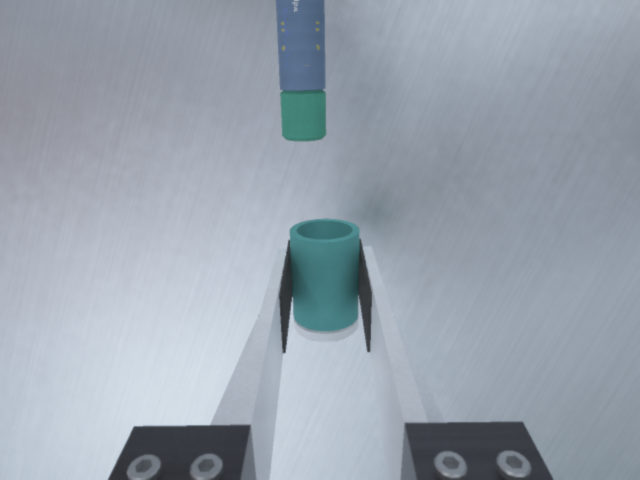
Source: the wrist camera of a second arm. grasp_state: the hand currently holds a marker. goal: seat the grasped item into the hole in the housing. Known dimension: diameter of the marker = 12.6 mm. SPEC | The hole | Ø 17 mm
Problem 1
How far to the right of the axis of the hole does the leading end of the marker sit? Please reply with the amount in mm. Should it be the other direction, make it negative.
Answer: -5.3

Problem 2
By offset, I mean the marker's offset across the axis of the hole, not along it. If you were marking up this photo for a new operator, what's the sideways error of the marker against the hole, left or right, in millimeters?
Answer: Left, 5.3 mm

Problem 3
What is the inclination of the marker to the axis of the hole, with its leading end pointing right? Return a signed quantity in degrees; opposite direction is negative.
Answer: 0.0

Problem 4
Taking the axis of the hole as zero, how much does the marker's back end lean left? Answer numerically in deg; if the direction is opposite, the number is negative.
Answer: 0.0

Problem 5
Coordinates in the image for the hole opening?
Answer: (324,229)

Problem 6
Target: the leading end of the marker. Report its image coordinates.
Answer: (304,138)

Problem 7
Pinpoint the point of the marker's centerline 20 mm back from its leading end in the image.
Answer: (302,63)

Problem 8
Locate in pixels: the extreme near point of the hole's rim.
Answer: (325,239)

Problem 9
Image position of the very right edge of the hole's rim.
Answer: (352,229)

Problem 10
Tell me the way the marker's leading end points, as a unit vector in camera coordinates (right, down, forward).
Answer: [0.02, 0.93, 0.36]

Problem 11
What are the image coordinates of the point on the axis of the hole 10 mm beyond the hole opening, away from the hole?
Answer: (324,197)

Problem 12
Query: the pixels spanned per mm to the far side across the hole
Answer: 1.1

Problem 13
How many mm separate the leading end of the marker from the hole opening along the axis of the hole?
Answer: 27.4 mm

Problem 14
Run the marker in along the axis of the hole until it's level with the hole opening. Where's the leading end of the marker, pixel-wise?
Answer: (307,229)
